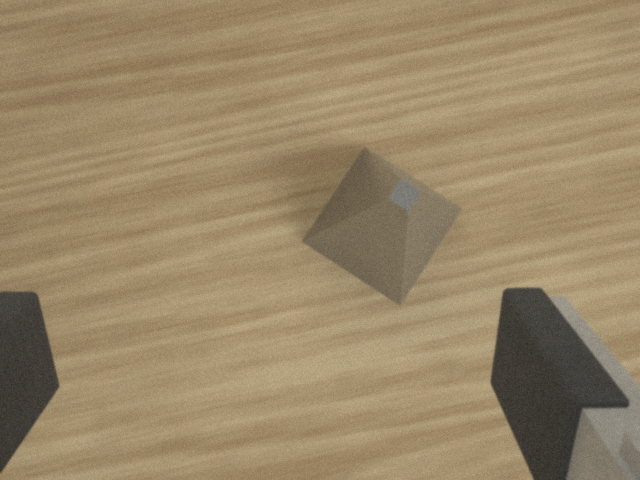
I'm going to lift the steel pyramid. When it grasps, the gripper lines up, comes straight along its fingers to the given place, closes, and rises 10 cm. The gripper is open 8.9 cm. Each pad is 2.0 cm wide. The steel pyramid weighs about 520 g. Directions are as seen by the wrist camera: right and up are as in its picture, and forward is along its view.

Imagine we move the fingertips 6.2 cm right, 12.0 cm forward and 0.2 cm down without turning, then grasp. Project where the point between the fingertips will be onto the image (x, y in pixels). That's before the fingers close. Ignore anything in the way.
[446, 292]

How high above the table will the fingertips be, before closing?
0.8 cm

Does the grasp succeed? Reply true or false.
false

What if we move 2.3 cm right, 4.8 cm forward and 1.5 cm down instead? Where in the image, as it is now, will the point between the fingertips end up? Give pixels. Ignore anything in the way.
[367, 360]

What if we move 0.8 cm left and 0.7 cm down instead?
[233, 373]

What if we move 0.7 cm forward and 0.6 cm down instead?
[275, 362]

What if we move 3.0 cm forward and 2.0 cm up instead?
[282, 239]
